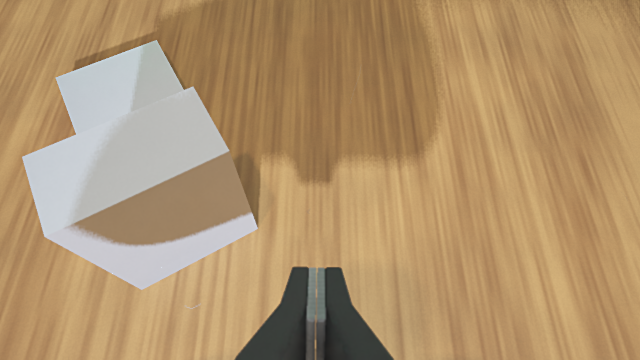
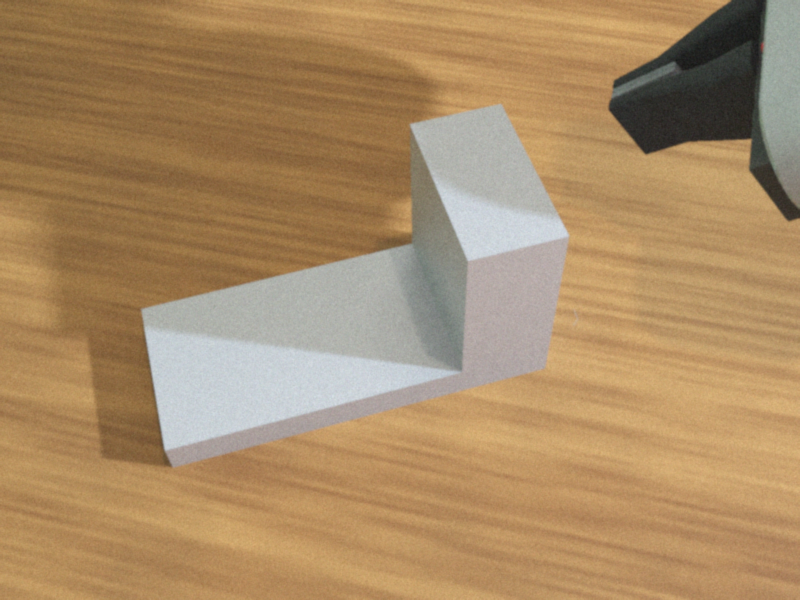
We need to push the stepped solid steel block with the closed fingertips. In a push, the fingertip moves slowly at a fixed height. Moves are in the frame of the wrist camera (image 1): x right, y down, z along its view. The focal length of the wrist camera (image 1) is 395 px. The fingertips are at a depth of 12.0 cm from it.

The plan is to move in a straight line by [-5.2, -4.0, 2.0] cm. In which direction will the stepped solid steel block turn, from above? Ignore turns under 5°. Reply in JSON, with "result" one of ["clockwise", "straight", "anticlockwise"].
{"result": "straight"}
